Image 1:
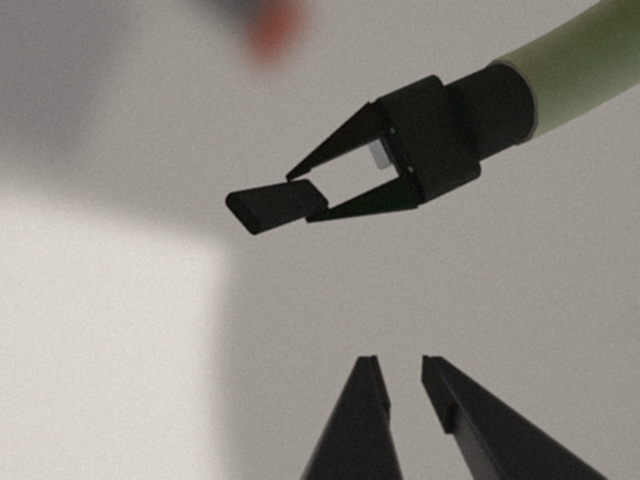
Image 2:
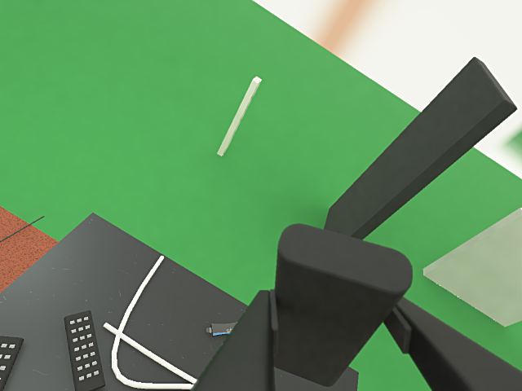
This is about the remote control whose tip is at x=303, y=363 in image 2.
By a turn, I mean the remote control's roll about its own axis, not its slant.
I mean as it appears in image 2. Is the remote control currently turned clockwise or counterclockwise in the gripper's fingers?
clockwise
